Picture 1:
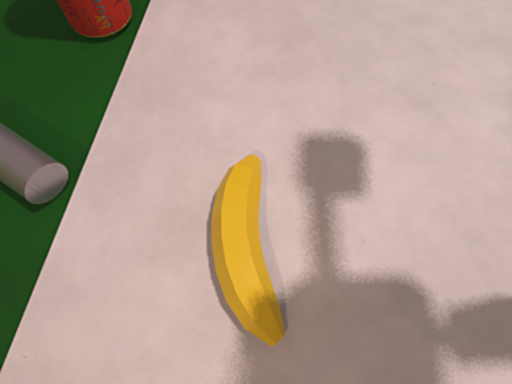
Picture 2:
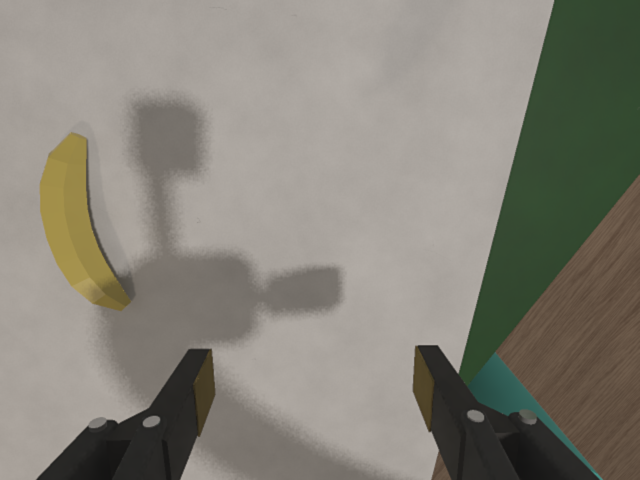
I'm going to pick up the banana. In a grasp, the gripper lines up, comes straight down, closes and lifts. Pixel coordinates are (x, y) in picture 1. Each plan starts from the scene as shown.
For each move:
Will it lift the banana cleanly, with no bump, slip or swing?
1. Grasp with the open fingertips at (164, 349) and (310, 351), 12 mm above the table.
No
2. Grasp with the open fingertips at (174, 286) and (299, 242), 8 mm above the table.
Yes
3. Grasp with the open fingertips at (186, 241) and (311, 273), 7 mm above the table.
Yes
